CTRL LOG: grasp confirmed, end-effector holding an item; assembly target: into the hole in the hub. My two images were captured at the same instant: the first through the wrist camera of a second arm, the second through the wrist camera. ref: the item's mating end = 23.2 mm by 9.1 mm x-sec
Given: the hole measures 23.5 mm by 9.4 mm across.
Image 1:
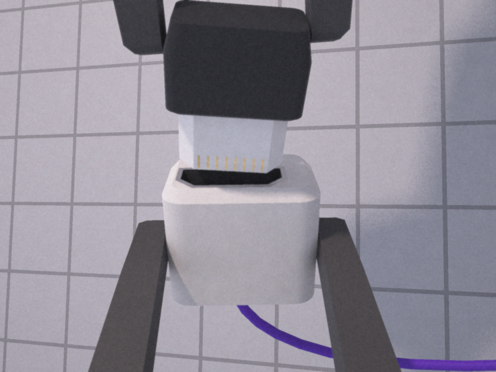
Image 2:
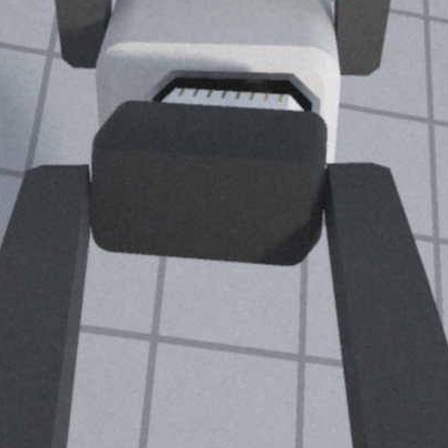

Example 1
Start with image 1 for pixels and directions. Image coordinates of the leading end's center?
(230, 159)

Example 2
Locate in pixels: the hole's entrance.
(231, 176)

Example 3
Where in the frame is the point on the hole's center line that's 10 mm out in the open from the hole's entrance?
(230, 135)

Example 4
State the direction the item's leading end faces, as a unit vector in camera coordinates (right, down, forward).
[-0.07, 0.76, 0.64]

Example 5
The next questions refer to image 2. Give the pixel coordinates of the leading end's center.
(231, 121)

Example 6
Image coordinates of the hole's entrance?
(231, 105)

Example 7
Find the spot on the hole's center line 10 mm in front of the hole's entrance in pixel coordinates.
(229, 143)

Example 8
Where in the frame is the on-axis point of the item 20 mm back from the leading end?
(213, 169)

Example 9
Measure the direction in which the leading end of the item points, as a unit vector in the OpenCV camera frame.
[0.13, -0.26, 0.96]

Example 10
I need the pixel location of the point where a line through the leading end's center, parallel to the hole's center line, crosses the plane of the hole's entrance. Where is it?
(232, 105)

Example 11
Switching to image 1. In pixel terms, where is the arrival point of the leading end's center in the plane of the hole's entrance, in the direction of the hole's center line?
(231, 176)

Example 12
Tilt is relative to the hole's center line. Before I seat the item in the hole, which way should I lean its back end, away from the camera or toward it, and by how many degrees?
Away from the camera, by 15.5 degrees.

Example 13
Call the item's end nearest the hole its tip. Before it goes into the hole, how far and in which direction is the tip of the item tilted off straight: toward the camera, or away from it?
15.5° away from the camera

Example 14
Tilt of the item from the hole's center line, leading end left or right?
Left

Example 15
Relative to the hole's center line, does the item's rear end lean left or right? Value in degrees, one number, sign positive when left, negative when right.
-4.3

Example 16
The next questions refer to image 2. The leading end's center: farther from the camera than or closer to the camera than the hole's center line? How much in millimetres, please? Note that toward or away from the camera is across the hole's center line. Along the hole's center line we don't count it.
0.0 mm
